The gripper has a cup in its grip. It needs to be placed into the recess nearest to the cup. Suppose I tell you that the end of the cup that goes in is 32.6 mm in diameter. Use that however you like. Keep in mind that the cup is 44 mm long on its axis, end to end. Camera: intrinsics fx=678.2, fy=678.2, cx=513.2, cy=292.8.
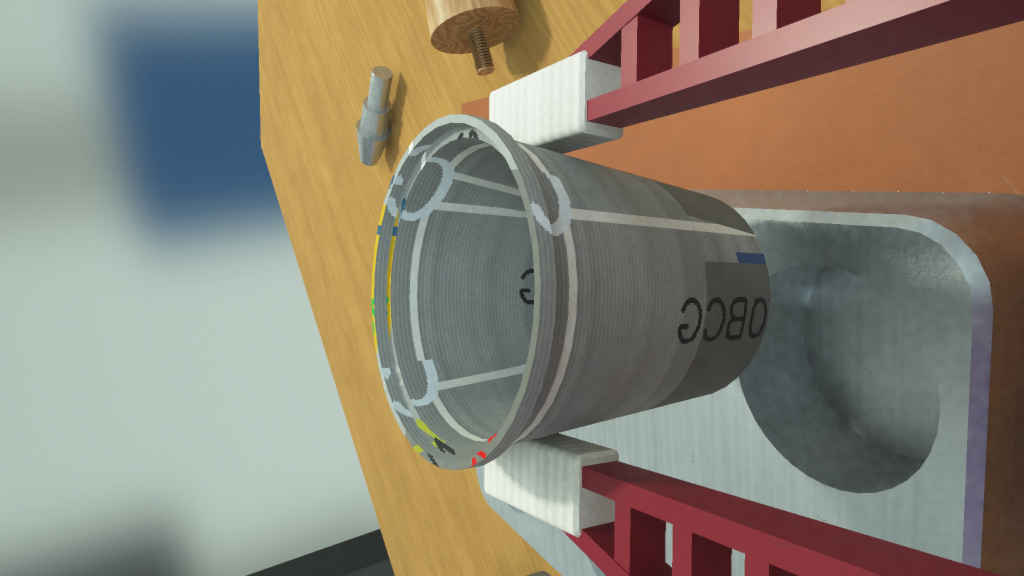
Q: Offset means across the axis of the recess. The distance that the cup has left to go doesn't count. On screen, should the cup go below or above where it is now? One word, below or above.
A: below
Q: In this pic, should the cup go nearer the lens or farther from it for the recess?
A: Nearer
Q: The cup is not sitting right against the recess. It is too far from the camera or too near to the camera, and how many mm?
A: Too far from the camera, by 7.9 mm.
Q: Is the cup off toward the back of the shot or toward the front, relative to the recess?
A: Toward the back
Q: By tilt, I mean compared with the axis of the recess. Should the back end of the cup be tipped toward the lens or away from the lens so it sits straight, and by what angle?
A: Away from the lens, 10°
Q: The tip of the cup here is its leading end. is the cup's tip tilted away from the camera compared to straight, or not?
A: yes
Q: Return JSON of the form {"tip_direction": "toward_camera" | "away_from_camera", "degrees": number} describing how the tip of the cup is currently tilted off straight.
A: {"tip_direction": "away_from_camera", "degrees": 10}
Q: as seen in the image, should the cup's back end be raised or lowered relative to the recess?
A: it should be lowered.
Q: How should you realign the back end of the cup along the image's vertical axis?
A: Tilt it down
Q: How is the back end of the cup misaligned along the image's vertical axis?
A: Tilted up
